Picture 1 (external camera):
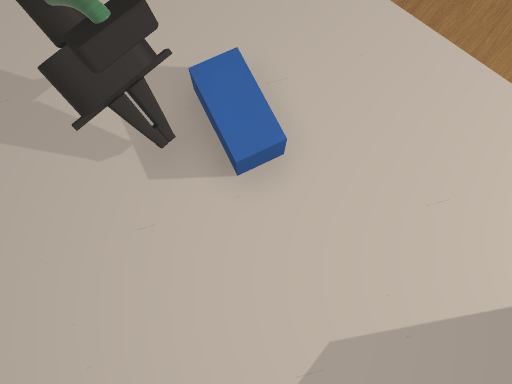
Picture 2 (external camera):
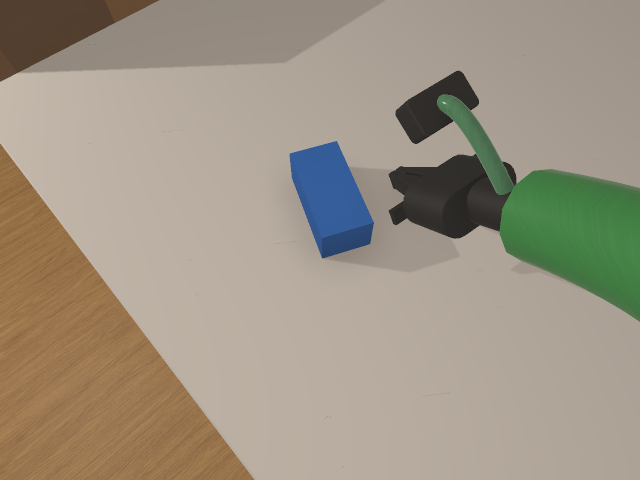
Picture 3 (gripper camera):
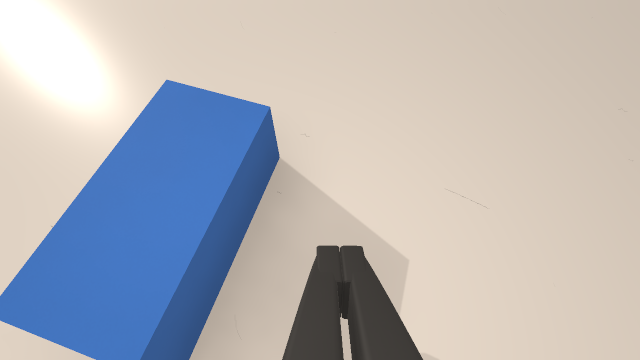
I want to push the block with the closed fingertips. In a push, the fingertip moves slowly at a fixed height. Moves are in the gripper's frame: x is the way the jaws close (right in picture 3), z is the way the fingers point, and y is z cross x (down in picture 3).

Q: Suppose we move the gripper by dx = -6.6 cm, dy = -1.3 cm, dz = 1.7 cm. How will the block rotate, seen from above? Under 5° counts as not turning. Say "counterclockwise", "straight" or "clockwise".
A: straight
